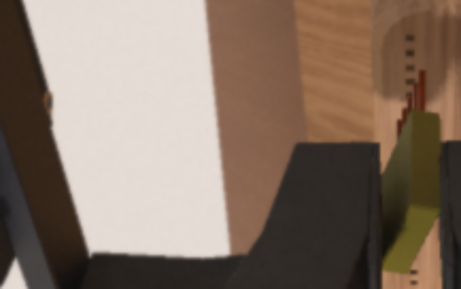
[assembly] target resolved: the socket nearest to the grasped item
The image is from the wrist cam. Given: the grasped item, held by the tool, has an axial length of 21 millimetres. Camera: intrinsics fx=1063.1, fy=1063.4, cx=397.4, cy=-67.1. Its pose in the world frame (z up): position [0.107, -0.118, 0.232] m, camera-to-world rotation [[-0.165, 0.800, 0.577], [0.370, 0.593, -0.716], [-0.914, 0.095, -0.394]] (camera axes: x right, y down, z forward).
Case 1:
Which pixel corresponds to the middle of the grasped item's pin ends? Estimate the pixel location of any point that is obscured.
[410, 97]
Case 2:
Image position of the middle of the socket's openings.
[410, 68]
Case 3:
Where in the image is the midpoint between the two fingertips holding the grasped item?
[409, 184]
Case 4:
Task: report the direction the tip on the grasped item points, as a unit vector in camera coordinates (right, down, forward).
[0.02, -0.65, 0.76]
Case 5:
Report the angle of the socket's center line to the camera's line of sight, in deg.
43.1
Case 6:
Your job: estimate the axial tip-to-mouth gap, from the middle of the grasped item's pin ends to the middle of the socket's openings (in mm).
3.8
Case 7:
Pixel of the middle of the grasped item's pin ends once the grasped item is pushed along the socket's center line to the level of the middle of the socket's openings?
[410, 76]
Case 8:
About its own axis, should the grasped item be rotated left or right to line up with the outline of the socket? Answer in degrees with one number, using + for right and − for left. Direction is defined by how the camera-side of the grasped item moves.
-17.0
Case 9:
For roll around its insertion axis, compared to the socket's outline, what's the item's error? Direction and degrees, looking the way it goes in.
Clockwise 17.0°
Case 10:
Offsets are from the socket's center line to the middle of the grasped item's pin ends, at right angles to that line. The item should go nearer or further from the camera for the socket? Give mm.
Nearer, 1.5 mm.
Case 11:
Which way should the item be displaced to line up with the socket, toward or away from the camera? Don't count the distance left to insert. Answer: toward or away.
toward
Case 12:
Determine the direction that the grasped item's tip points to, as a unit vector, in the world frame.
[-0.09, -0.92, -0.37]
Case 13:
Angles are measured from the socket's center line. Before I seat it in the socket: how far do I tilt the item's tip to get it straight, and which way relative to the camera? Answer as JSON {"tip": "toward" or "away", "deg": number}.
{"tip": "away", "deg": 5.0}
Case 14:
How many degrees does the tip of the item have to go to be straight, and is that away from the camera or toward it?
5.0°, away from the camera
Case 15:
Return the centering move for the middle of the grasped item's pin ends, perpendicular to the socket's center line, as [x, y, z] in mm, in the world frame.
[-1.5, -0.1, 0.2]
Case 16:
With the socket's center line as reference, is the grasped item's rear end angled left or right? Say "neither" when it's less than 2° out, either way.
neither
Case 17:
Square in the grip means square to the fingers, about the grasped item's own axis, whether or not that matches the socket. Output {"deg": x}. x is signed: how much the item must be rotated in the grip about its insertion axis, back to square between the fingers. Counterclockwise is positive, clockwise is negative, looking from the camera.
{"deg": 16.9}
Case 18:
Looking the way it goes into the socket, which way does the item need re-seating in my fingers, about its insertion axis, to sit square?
Counterclockwise
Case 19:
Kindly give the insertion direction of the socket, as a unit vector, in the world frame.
[0.00, -0.93, -0.37]
